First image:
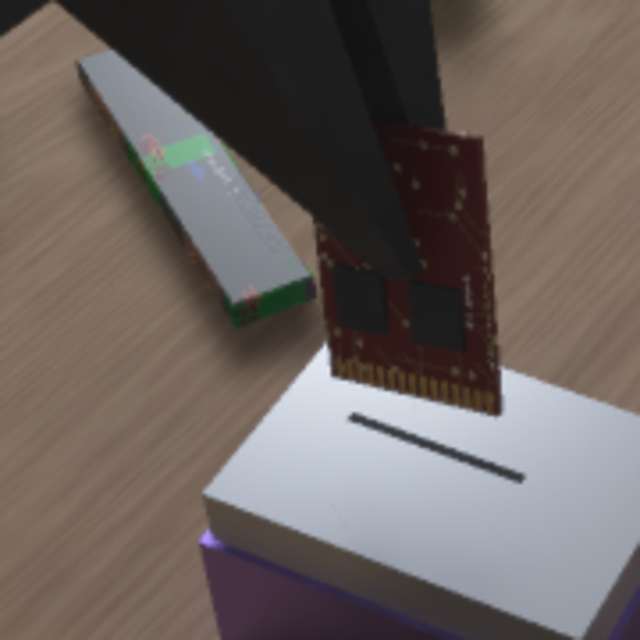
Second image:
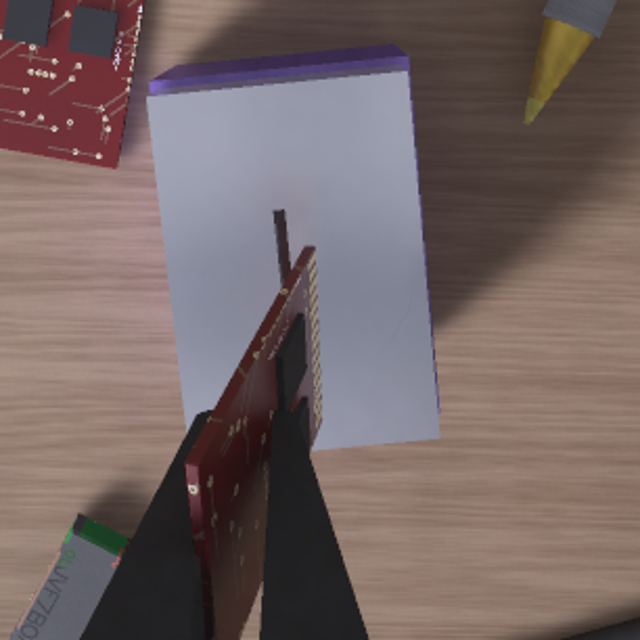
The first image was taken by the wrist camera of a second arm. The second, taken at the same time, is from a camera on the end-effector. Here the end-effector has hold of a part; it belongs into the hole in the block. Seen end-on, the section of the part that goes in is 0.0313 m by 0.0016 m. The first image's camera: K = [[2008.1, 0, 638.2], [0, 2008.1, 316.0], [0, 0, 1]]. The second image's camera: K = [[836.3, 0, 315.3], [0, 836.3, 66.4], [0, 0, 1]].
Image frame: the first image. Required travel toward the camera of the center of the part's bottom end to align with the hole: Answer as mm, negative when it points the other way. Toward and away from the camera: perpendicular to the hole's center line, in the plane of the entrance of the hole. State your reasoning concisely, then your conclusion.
The first image: leading end at [415, 395], hole at [435, 447]
The second image: leading end at [314, 335], hole at [288, 299]
Let g be the gap along the axis, d the offset away from the first image's camera, and s the offset to the right in the first image
s ≈ -2.4 mm
In the first image it looks 8.1 mm out along the axis: 0.67 g + 0.74 d = 8.1
In the second image it looks 4.4 mm across the axis (right is positive): -0.73 d - 0.69 s = 4.4
Solving: g = 16.2 mm, d = -3.8 mm
=> -3.8
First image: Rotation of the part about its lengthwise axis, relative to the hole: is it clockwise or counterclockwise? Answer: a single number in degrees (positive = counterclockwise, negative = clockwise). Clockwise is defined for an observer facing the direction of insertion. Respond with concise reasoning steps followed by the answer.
Across its leading end, its midline runs from [334, 376] to [500, 416]
Matched to the hole, that would run from [328, 379] to [505, 412]
So it's rolled about 5° clockwise
=> -5
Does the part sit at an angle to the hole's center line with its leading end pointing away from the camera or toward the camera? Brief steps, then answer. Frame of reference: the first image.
Leading end at [415, 395]
30 mm back along its center line: [398, 211]
If it were straight, that would be at [401, 249]
The difference has a component of 47.9 px away from the camera
At about 4.6 px/mm, that's 47.9 / 4.6 = 10.4 mm
Its rear end leans asin(10.4 / 30) = 20° that way, so its leading end points toward the camera
=> toward
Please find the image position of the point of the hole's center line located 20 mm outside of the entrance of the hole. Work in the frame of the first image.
[427, 358]
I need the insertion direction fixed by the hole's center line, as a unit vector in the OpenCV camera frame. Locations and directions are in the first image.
[-0.01, 0.72, 0.70]
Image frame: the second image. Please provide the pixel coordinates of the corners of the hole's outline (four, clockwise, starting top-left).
[273, 210], [284, 209], [303, 385], [291, 386]
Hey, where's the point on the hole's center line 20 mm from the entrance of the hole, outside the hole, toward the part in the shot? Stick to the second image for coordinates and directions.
[284, 349]
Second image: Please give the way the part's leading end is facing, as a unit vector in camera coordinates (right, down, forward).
[0.27, -0.31, 0.91]
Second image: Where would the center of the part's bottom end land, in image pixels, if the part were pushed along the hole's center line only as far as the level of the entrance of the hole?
[314, 295]
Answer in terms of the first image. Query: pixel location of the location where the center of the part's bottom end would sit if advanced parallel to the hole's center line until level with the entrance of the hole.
[422, 466]
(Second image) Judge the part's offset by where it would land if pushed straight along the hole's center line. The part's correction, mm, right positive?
-4.5 mm
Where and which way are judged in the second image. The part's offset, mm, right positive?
4.5 mm
